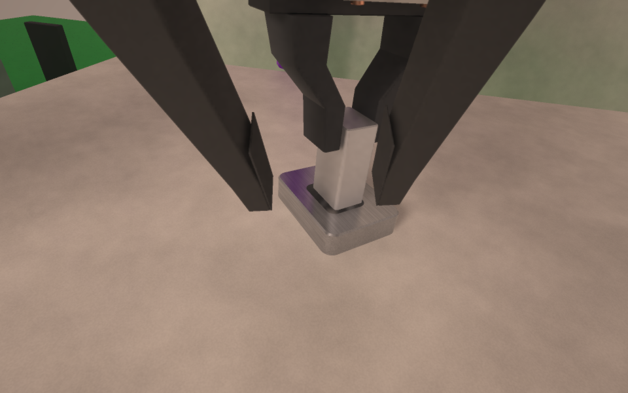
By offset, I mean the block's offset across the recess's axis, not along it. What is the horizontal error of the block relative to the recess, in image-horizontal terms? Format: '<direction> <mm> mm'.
right 1.4 mm

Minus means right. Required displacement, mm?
1.4 mm
